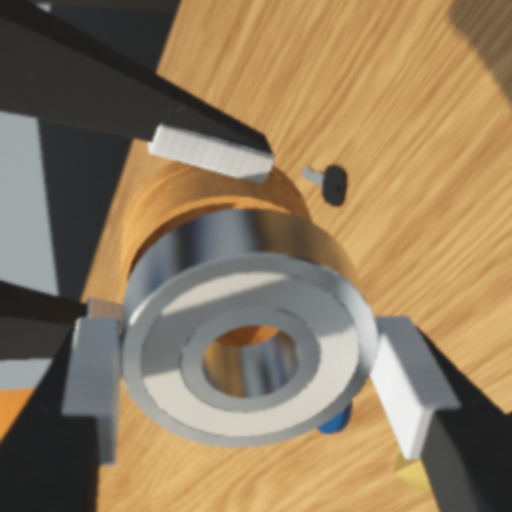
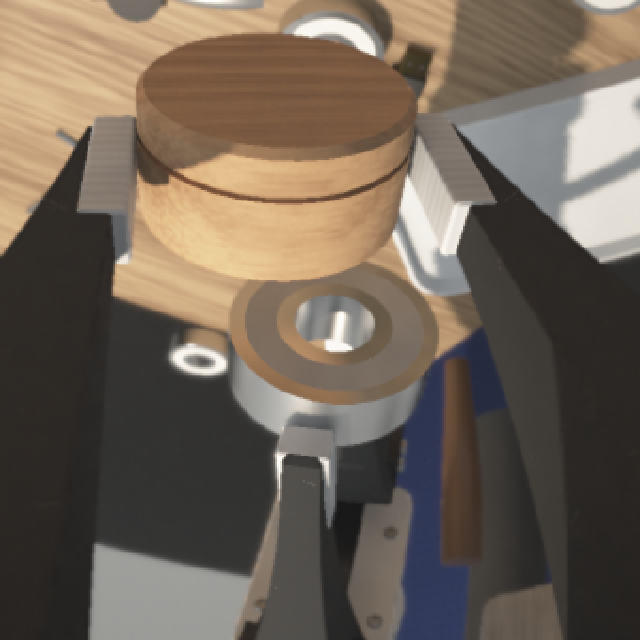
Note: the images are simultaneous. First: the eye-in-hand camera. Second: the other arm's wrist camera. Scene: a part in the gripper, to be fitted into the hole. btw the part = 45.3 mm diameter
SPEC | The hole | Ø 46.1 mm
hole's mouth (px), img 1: (224, 287)
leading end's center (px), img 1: (243, 312)
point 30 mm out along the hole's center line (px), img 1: (236, 376)
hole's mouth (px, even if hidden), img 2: (270, 195)
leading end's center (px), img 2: (334, 322)
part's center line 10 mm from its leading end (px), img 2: (329, 353)
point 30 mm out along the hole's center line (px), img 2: (260, 310)
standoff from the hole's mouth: 29.3 mm
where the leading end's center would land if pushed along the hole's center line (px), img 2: (354, 209)
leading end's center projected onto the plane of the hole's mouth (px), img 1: (228, 229)
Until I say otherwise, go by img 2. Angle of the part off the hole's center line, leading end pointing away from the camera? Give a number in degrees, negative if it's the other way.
0
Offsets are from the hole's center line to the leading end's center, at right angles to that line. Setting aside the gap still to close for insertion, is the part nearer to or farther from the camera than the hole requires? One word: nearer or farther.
nearer
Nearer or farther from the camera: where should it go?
farther
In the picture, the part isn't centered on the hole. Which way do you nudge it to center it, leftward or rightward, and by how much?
Leftward, 16.2 mm
